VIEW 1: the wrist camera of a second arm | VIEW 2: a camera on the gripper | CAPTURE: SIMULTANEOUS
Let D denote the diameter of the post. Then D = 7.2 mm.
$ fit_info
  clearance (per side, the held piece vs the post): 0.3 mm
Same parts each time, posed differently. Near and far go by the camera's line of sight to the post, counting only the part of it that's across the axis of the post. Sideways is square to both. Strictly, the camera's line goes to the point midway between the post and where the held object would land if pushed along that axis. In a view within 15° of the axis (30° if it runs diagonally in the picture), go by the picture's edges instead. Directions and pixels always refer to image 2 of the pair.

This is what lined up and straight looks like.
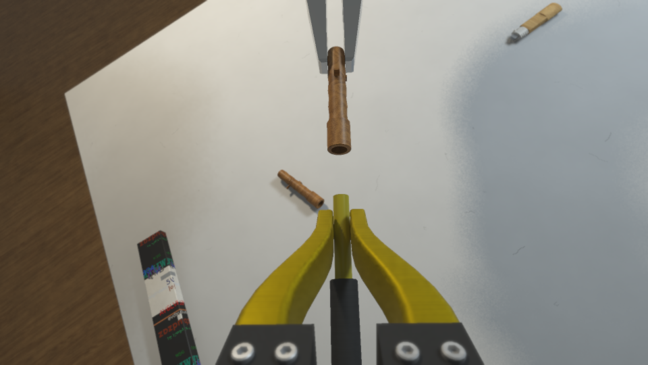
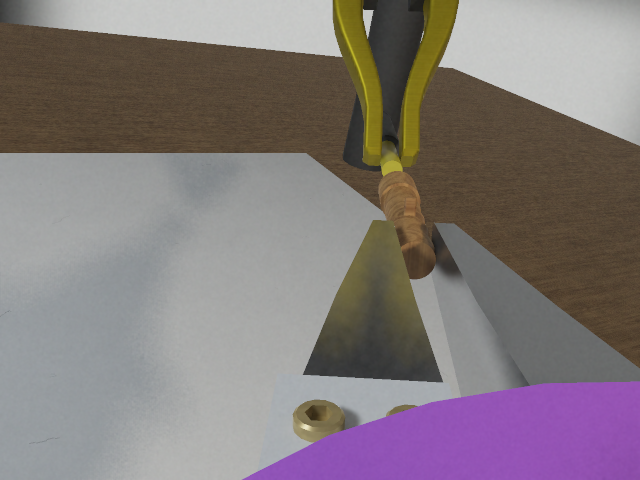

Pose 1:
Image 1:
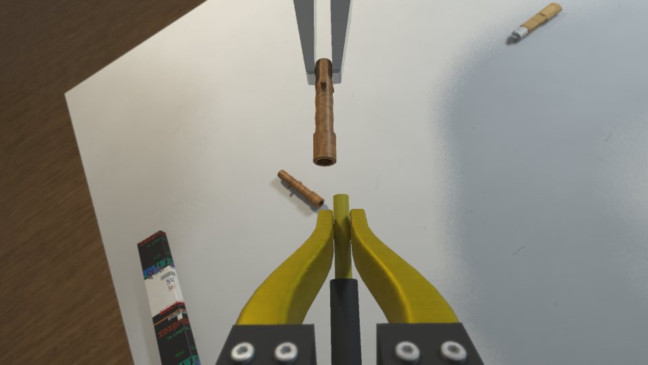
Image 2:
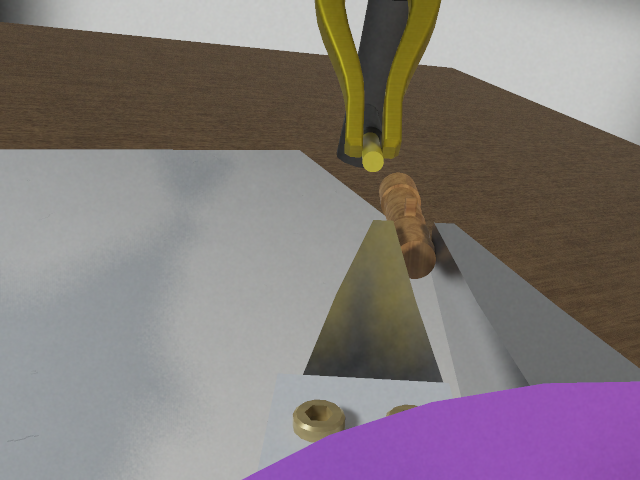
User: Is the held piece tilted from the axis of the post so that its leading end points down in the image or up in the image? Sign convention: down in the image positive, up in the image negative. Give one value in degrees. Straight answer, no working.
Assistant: 1

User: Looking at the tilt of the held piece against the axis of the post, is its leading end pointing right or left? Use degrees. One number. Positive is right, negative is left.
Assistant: 0

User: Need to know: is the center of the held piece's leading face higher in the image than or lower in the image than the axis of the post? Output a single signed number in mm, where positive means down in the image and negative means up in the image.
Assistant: 4.6

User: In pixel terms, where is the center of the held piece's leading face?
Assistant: (397, 190)

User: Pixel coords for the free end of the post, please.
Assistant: (373, 161)

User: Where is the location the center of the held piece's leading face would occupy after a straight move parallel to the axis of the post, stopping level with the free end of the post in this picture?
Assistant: (393, 175)

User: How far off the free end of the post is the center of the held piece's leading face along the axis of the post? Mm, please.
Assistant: 19.4 mm

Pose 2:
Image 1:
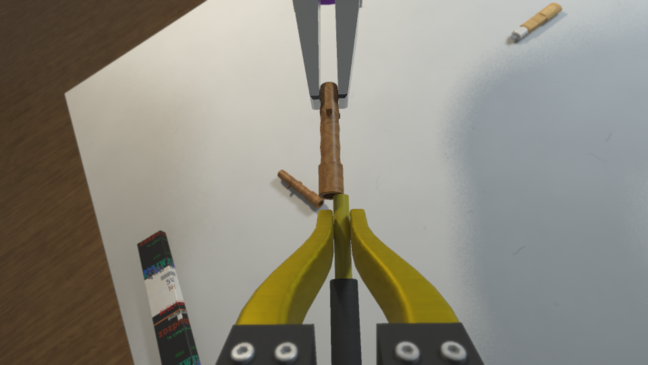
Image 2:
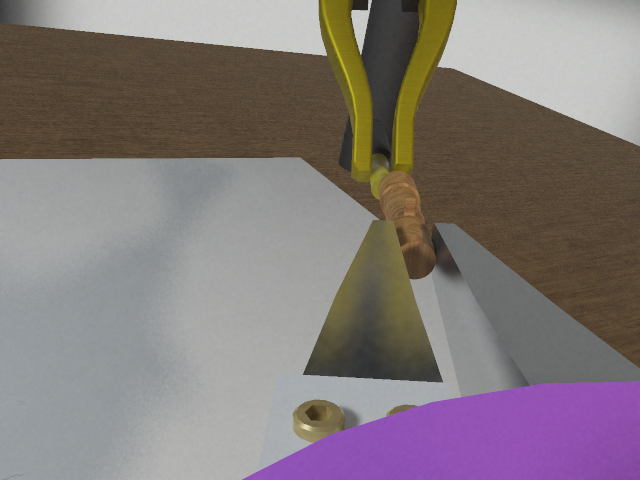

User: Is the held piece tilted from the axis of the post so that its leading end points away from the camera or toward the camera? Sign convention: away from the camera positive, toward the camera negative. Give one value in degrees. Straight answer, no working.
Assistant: 0

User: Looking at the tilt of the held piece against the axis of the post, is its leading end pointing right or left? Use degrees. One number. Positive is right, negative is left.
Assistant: 0

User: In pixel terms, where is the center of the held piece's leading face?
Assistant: (396, 188)

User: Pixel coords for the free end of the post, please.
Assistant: (382, 189)

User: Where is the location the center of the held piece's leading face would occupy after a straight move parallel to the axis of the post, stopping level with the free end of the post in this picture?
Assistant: (396, 188)

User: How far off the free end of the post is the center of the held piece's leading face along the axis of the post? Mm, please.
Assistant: 0.2 mm

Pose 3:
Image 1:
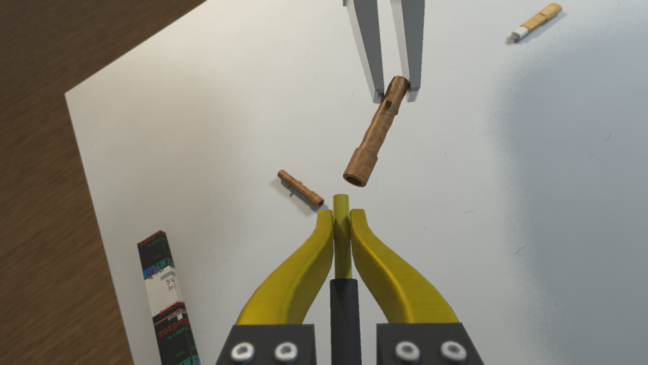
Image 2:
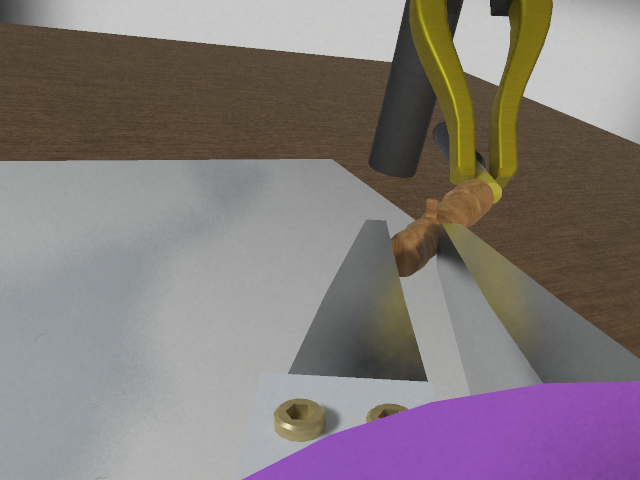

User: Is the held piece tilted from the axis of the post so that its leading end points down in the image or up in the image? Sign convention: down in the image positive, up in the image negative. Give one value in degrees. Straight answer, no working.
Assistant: 1

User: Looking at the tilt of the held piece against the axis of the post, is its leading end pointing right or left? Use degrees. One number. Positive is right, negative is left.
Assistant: 26

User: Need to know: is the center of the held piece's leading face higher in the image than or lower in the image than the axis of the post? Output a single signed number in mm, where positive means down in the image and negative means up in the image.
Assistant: -0.8

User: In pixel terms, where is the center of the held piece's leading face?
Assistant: (474, 196)

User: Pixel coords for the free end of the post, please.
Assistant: (490, 193)

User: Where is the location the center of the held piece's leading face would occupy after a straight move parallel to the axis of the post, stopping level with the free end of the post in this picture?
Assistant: (470, 190)

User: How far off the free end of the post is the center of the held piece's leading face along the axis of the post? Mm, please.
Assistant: 7.0 mm

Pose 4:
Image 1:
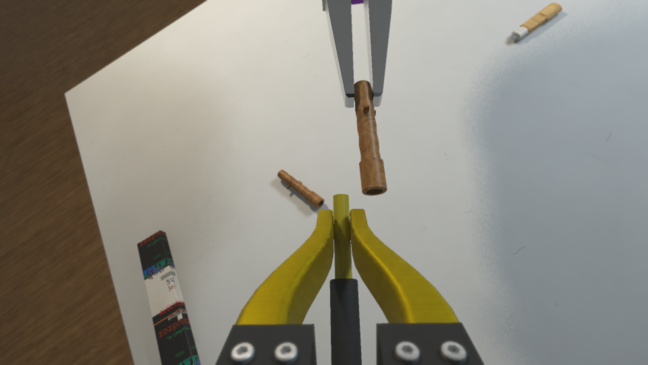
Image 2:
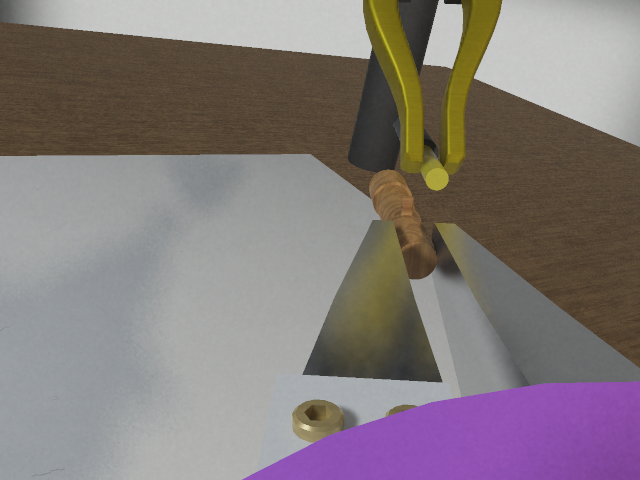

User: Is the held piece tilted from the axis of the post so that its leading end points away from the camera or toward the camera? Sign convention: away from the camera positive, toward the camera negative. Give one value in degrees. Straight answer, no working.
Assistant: -1

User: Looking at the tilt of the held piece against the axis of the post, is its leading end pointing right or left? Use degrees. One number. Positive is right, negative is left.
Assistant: -2

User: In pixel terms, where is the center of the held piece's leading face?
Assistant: (387, 187)

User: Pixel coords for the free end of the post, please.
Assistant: (437, 179)

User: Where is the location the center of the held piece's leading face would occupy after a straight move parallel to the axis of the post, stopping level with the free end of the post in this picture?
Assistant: (386, 185)

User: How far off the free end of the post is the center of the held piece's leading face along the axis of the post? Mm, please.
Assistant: 2.7 mm
